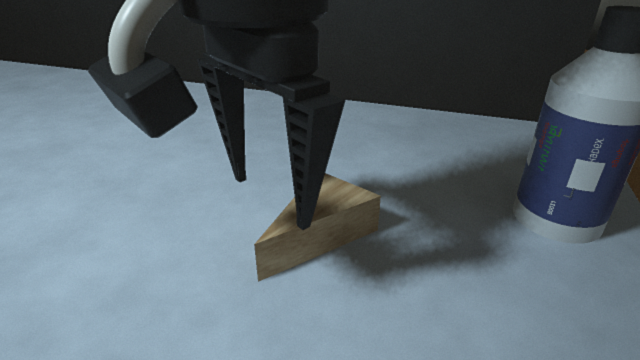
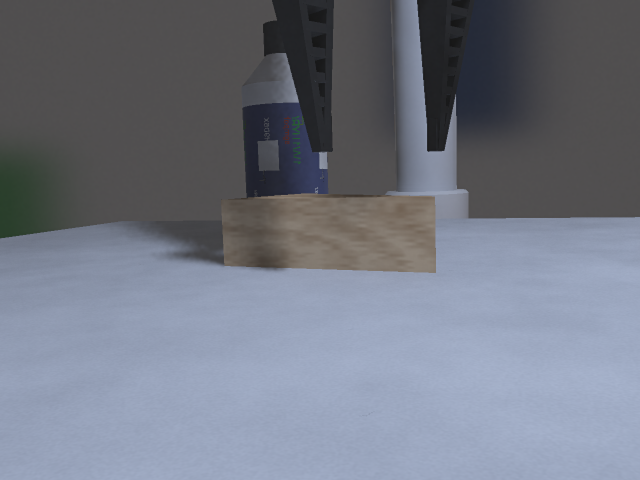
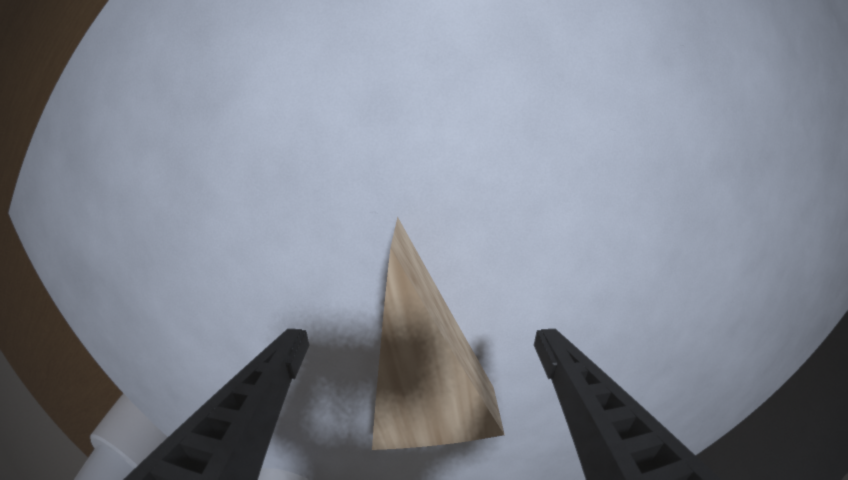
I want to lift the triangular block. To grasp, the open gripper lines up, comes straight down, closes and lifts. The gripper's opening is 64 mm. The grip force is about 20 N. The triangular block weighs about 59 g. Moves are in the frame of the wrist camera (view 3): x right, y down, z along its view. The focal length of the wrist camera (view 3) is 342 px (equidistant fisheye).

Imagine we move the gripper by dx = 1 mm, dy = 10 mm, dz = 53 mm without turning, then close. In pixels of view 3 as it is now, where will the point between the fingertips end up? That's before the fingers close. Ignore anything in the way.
(424, 327)

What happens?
It's held firmly, and lifts cleanly.
